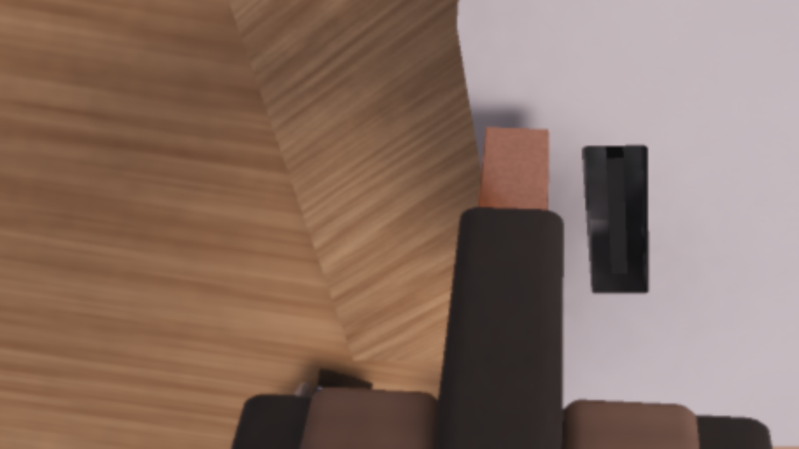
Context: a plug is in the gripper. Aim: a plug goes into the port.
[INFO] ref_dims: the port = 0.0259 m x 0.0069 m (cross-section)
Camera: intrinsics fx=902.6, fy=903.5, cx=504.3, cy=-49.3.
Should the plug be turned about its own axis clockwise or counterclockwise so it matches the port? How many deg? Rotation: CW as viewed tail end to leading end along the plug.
Counterclockwise, 4.5 deg
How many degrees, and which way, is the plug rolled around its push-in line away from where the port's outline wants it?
4.5° clockwise.
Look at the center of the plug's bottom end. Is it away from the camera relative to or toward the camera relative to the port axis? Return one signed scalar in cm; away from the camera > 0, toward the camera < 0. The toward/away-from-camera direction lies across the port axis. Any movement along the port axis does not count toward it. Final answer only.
-0.69
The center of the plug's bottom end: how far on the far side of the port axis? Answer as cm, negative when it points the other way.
-0.69
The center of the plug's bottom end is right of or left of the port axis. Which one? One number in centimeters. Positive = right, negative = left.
-1.07
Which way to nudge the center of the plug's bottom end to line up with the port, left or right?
Right
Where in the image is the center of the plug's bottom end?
(518, 210)
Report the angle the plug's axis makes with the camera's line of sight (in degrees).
51.6 deg
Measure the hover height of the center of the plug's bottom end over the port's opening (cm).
0.38 cm
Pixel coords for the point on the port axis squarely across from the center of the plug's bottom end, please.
(619, 253)
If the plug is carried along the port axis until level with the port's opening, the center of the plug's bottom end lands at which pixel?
(520, 182)
